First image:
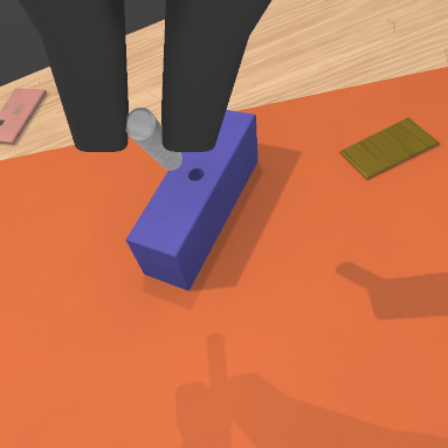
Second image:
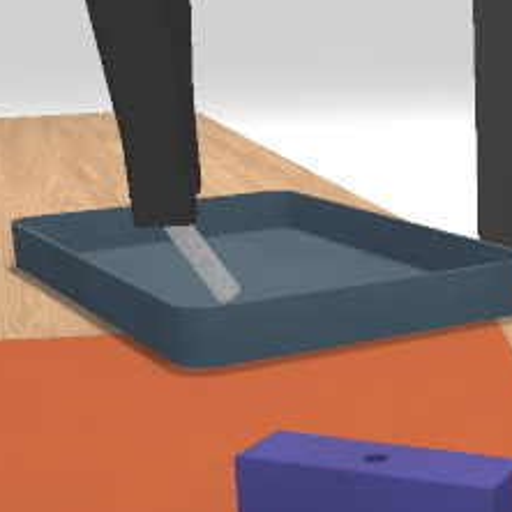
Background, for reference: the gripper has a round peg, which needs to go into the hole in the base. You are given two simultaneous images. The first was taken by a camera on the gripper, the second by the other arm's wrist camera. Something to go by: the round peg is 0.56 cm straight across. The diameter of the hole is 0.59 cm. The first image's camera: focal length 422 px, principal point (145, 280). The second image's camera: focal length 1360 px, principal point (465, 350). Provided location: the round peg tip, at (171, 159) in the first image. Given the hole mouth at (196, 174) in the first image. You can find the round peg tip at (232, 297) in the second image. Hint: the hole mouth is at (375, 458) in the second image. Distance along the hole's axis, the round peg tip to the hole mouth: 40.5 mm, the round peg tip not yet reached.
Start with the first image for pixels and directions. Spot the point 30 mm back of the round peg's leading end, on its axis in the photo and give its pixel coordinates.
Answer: (143, 127)

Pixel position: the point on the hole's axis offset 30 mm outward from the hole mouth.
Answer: (180, 108)

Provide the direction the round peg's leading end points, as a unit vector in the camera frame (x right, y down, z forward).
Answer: [0.23, -0.08, 0.97]

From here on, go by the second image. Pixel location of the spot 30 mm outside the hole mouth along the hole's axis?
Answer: (370, 336)

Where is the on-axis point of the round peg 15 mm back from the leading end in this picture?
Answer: (192, 244)

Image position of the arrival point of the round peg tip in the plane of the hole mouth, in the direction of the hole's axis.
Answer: (243, 464)

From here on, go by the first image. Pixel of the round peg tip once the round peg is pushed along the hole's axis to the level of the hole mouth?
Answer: (196, 246)

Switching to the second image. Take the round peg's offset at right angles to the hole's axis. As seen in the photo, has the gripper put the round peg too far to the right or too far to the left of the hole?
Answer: It has put it too far to the left.

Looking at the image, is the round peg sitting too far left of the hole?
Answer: Yes

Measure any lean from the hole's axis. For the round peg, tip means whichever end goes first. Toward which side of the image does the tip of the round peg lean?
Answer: Right

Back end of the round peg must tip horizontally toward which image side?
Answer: Right
